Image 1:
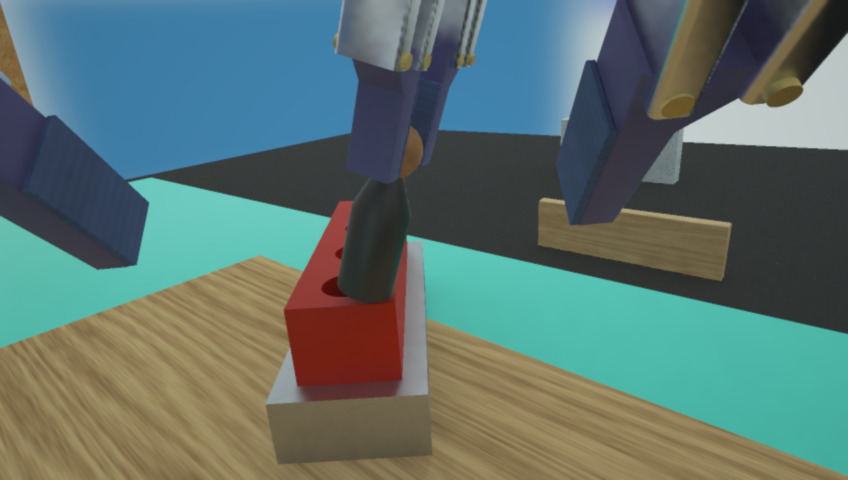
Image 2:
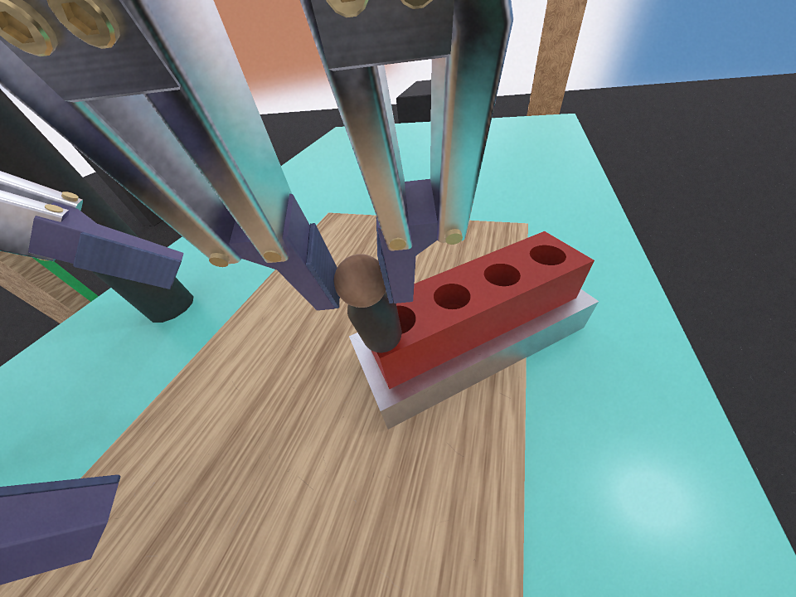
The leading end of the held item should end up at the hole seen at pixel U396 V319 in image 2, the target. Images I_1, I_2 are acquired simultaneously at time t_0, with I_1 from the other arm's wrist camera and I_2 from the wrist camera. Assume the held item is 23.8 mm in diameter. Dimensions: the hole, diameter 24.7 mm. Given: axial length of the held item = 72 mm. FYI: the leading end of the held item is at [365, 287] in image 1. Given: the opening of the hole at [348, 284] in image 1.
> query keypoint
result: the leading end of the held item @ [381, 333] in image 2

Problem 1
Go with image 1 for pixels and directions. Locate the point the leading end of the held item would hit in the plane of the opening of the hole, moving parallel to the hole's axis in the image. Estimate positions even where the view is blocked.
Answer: [366, 296]

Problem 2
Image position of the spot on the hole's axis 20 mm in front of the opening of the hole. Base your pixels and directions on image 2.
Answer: [392, 297]

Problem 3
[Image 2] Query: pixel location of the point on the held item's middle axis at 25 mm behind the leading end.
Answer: [375, 316]

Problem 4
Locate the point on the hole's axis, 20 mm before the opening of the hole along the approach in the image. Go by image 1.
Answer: [343, 243]

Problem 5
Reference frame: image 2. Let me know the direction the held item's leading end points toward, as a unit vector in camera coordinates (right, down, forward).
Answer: [0.07, 0.44, 0.89]

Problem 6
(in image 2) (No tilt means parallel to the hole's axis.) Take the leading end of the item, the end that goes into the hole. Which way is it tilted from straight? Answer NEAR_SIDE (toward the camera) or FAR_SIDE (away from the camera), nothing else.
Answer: FAR_SIDE

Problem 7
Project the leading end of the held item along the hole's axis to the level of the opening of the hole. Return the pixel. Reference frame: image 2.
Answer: [383, 337]

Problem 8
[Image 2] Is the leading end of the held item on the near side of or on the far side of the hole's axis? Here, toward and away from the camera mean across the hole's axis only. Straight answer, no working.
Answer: Near side

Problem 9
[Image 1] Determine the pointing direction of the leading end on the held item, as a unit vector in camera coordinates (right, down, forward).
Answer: [-0.22, 0.88, 0.42]

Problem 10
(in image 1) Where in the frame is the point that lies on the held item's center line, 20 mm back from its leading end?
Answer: [374, 245]

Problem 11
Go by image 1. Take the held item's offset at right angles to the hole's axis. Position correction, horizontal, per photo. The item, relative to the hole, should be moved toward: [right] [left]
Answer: Left

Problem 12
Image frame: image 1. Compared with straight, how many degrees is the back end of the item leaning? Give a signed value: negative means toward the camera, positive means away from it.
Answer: -8°

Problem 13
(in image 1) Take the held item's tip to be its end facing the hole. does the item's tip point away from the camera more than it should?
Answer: yes

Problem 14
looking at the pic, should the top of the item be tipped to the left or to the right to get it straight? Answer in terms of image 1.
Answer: left
